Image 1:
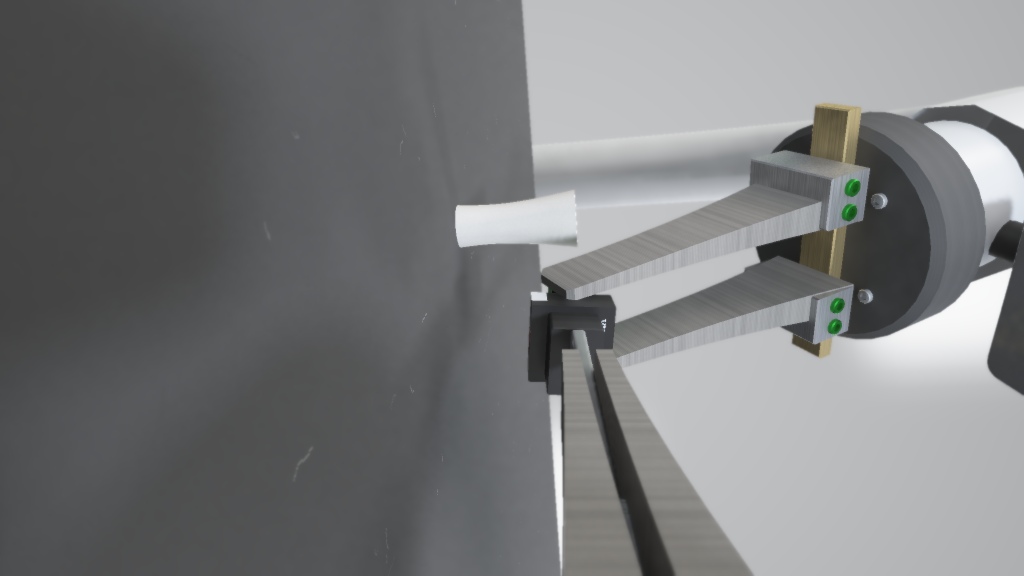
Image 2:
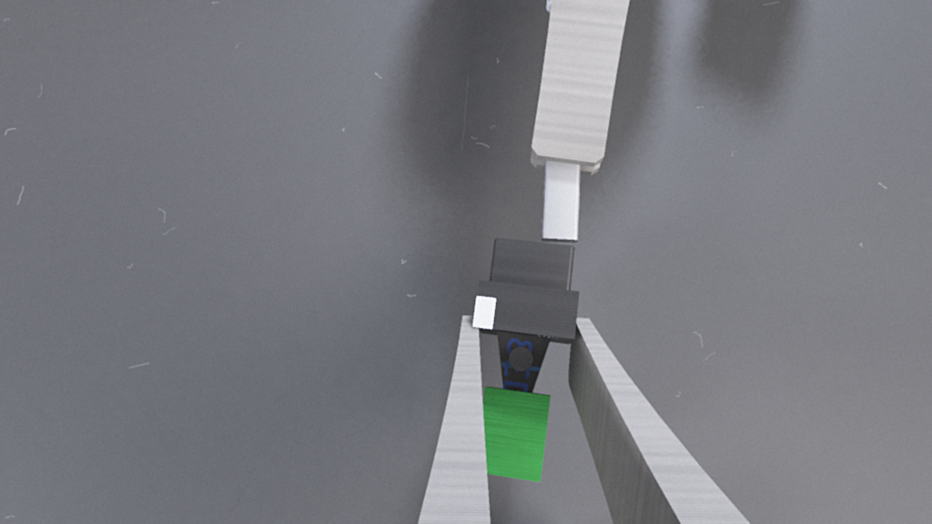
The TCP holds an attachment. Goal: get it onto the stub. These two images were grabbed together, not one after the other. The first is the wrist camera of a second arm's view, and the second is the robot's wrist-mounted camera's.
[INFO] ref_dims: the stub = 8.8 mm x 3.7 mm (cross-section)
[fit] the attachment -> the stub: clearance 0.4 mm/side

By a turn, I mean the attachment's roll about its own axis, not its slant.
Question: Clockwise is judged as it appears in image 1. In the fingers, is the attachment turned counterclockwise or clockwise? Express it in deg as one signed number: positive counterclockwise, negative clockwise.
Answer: -7
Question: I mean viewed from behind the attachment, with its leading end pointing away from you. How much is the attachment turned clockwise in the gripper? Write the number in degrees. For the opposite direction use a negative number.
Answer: -7
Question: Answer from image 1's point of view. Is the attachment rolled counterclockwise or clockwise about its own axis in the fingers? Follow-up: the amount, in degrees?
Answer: 7° clockwise
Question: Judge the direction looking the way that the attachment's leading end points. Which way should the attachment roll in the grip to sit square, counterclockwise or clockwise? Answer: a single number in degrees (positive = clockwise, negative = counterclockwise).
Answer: +7
